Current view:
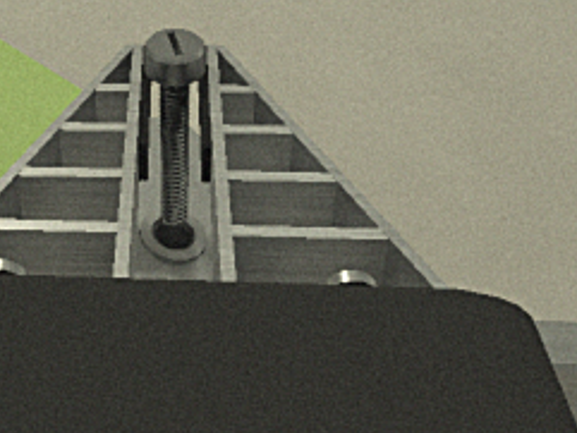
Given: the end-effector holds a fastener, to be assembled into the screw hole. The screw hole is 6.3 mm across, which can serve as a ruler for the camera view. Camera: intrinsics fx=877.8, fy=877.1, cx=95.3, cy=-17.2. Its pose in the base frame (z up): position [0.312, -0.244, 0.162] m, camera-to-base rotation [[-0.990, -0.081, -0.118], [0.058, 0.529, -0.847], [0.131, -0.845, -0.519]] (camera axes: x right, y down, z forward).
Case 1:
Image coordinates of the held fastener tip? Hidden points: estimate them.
(174, 217)
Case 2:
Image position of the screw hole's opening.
(173, 232)
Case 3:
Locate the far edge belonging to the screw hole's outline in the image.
(176, 220)
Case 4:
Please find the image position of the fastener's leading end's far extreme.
(176, 207)
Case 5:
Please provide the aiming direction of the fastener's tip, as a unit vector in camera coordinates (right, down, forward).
[0.04, 0.86, 0.51]
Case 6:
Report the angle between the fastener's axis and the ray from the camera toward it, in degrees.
44°
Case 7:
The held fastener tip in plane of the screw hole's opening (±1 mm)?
yes
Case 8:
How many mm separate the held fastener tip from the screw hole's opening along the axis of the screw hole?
0.5 mm
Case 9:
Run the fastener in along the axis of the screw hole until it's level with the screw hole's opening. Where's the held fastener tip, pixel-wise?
(173, 219)
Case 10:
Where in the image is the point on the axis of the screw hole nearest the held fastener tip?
(174, 230)
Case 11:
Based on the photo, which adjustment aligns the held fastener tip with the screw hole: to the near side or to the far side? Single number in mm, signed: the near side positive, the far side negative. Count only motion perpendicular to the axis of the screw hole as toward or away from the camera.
3.2
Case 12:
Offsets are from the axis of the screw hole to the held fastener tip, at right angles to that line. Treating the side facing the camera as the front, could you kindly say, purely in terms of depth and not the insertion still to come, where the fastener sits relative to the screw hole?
Behind it
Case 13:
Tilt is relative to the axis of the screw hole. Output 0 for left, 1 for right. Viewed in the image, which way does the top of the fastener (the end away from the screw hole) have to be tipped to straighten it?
1
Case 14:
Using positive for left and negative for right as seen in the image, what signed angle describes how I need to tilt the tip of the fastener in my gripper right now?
10°
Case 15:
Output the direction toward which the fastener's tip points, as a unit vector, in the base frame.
[-0.17, 0.02, -0.98]
